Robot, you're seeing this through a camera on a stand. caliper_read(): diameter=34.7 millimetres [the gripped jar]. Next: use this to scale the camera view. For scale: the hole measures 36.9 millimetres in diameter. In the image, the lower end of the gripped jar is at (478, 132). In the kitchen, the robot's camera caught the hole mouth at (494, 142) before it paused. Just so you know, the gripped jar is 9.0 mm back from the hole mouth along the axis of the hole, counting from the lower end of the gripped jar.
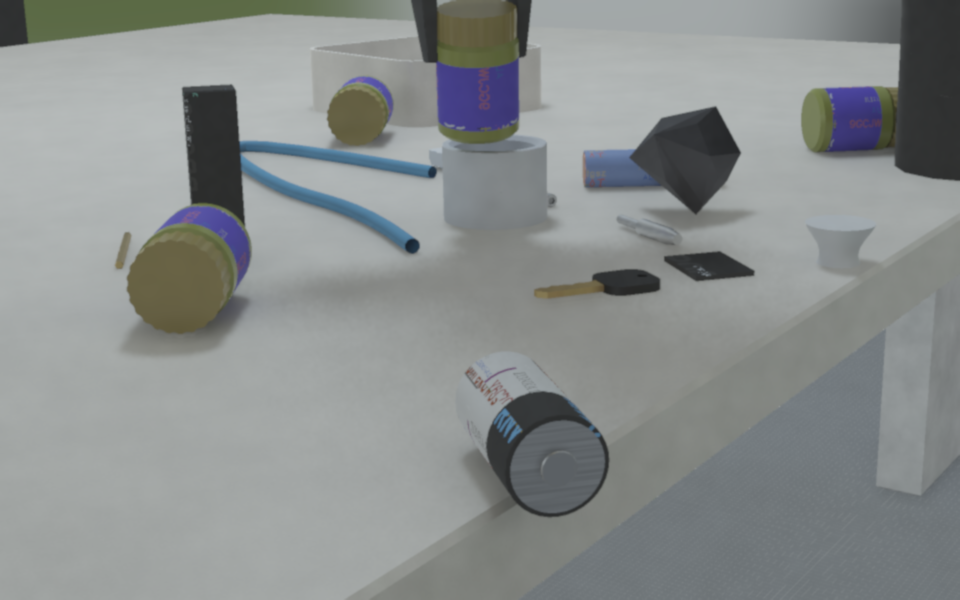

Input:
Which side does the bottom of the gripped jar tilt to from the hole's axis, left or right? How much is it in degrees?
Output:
0°
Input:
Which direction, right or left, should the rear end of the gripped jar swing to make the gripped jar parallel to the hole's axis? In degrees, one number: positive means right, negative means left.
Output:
0
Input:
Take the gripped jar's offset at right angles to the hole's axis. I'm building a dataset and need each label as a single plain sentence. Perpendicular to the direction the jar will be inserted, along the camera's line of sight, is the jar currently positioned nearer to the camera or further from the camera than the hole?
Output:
It is positioned nearer to the camera.
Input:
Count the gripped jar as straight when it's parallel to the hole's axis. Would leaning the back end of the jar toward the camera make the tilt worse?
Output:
Yes
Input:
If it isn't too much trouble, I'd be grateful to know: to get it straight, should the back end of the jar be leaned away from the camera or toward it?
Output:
Away
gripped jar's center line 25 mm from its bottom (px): (477, 75)
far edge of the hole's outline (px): (494, 135)
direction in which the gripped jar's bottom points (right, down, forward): [0.02, 0.90, 0.43]
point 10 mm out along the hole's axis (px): (493, 120)
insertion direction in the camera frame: [0.02, 0.96, 0.28]
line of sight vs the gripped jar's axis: 71°
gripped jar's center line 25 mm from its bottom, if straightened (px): (477, 73)
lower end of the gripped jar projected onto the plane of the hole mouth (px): (479, 152)
